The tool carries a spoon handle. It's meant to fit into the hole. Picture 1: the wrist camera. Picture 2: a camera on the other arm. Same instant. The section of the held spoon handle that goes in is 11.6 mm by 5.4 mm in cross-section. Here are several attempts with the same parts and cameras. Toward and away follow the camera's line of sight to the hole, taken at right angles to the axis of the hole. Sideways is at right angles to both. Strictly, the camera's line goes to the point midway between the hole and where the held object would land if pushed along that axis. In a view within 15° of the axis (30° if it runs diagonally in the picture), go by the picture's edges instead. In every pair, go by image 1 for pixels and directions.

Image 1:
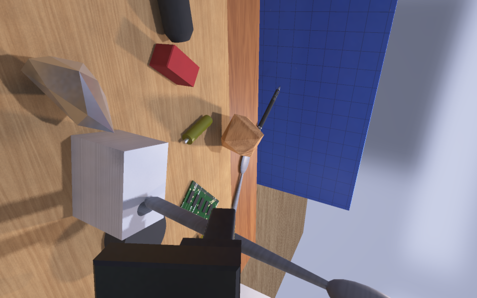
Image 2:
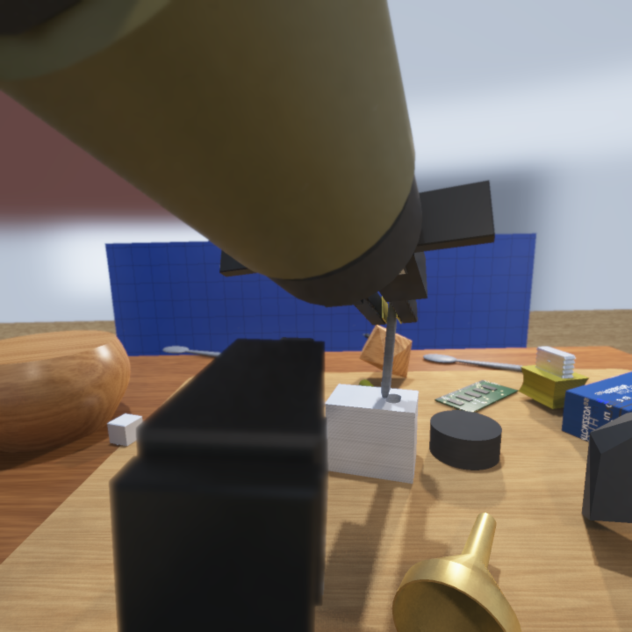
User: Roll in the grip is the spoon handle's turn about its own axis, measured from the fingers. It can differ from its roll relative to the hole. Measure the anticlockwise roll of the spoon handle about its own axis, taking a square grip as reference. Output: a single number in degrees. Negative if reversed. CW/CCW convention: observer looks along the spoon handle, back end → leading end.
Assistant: 0
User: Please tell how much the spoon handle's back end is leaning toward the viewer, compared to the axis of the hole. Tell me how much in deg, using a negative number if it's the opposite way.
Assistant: -2
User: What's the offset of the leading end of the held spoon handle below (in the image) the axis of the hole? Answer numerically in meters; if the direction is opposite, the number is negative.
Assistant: -0.0045
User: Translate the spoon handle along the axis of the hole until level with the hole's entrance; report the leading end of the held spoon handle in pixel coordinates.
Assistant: (147, 199)

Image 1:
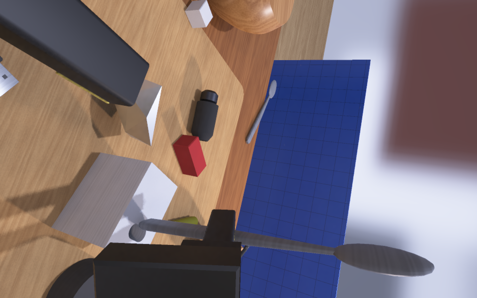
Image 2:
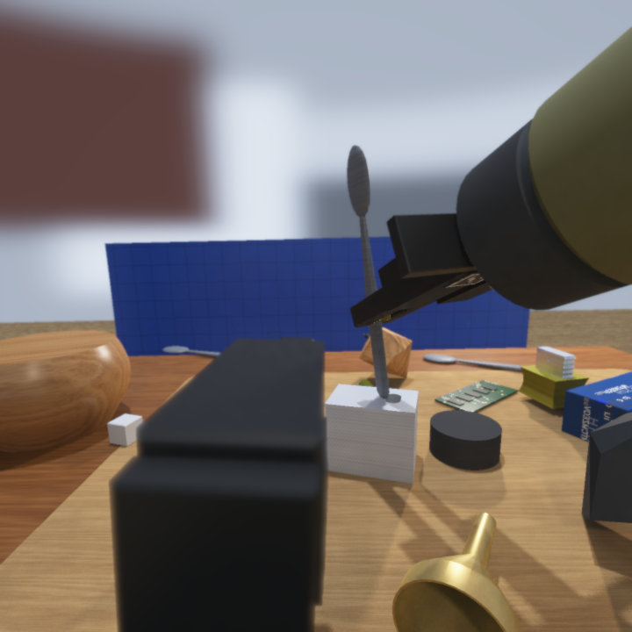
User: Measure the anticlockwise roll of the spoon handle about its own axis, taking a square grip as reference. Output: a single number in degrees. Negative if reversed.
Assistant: -3
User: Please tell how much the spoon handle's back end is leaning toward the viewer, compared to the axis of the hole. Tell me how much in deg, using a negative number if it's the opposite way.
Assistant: -1
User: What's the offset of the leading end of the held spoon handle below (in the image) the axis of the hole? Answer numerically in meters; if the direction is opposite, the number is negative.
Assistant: -0.0062
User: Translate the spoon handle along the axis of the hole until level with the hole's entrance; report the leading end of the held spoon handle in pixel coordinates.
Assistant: (141, 223)

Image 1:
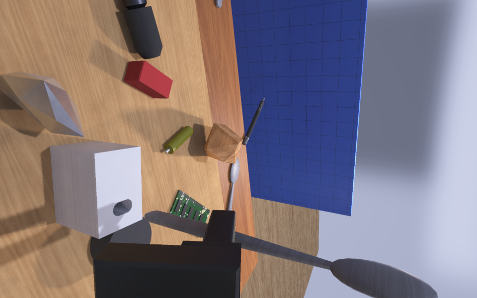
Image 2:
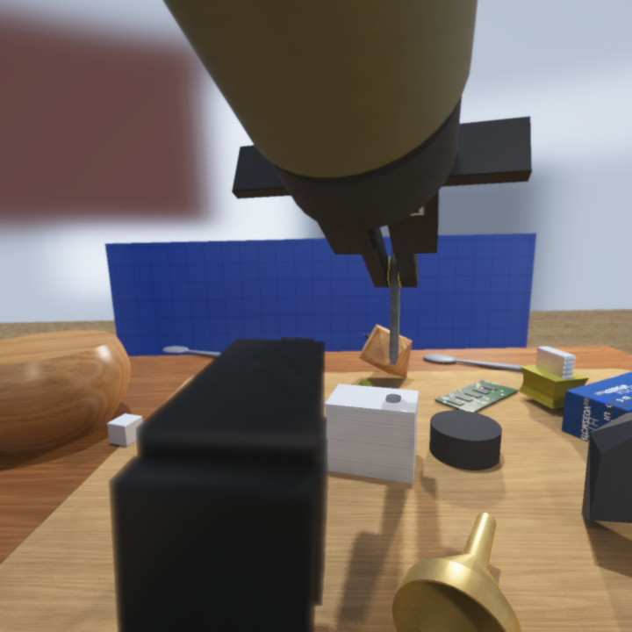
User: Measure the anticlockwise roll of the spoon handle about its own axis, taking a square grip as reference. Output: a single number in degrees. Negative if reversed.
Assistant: 0
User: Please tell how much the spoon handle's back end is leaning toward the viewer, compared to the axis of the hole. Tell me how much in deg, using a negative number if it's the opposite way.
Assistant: 0
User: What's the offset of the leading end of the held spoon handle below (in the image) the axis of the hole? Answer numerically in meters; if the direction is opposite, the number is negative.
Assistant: 0.0000
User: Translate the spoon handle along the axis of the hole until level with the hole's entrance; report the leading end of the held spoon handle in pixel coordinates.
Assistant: (122, 207)

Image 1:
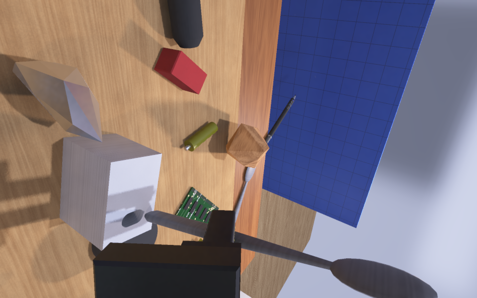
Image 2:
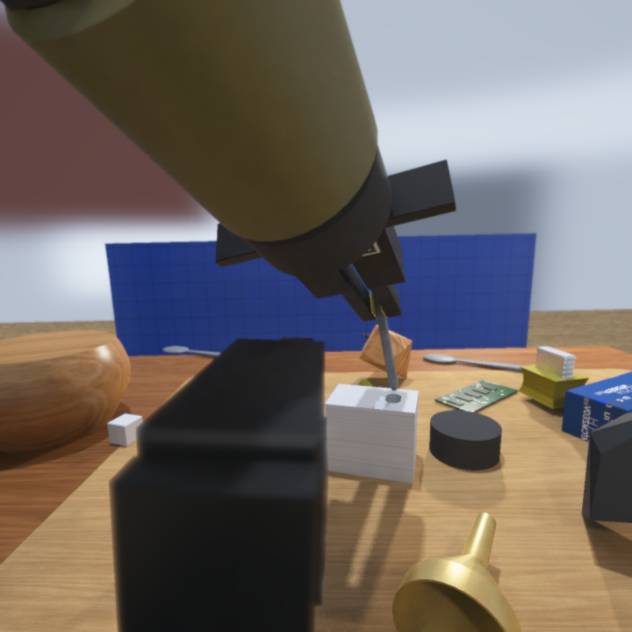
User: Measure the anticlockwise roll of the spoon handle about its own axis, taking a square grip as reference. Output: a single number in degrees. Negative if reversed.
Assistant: 0
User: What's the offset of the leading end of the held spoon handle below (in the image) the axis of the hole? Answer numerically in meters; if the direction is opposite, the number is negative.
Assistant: -0.0068
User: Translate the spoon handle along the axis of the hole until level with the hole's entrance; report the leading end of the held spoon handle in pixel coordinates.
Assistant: (145, 213)

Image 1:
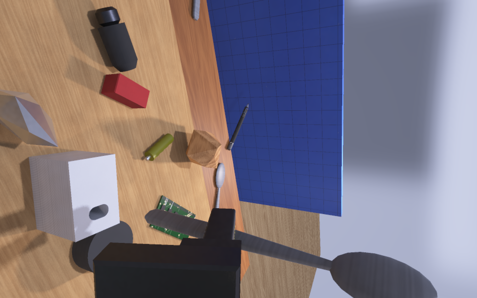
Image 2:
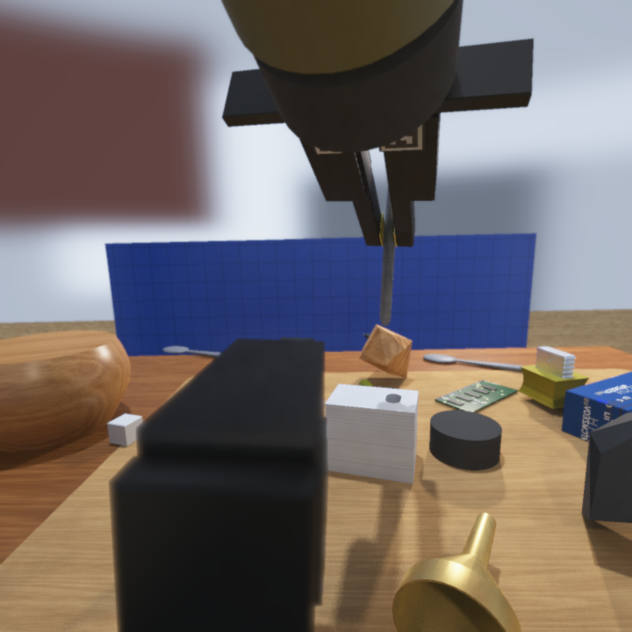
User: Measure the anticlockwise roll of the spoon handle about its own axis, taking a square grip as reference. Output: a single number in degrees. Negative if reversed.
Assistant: 22
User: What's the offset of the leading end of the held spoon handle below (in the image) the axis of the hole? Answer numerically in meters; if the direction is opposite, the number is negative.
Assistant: -0.0056
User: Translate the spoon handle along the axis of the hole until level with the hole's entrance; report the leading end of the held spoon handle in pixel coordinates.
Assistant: (98, 203)

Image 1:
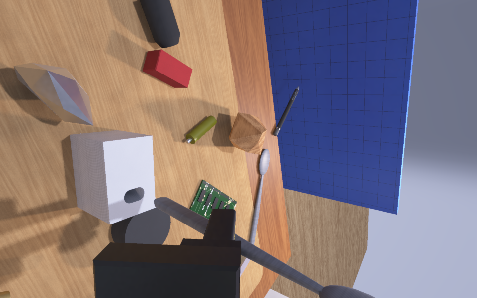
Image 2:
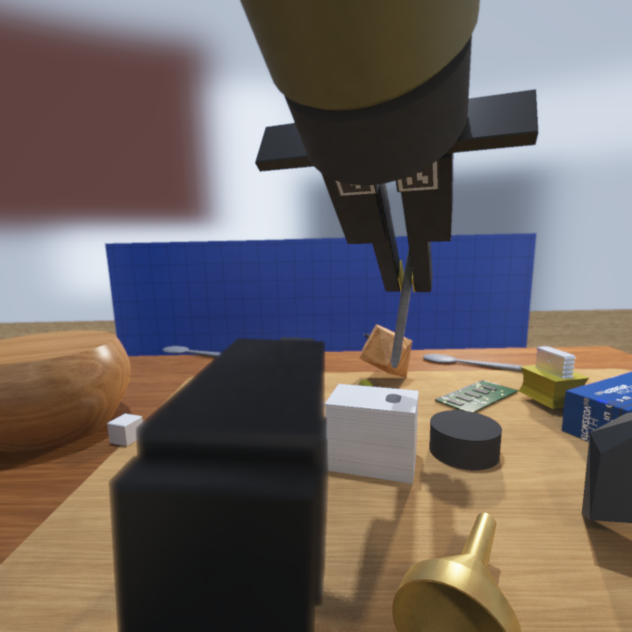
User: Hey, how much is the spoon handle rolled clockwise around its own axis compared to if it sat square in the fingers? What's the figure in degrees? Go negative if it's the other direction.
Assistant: 0
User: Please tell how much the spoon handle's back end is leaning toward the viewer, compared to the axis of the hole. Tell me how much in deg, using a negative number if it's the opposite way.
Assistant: -4
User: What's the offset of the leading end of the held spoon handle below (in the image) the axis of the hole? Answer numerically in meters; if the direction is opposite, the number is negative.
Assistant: -0.0025
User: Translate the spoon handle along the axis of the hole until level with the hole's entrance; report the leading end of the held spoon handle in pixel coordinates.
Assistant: (140, 193)
